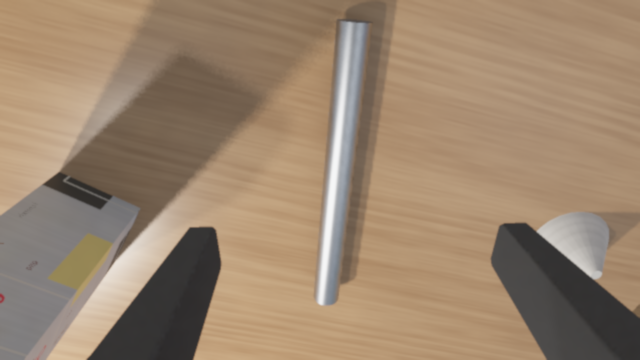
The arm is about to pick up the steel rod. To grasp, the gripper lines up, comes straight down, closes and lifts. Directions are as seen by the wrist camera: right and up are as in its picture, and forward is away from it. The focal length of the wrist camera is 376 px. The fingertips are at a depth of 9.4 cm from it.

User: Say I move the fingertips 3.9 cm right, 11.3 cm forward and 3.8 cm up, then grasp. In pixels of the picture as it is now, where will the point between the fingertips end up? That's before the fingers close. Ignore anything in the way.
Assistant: [408, 139]

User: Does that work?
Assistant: No.

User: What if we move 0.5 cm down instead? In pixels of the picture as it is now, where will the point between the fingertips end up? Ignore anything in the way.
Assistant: [357, 265]

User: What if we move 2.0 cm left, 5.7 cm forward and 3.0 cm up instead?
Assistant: [292, 146]

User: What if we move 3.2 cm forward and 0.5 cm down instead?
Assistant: [347, 242]

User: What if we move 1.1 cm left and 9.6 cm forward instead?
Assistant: [316, 211]
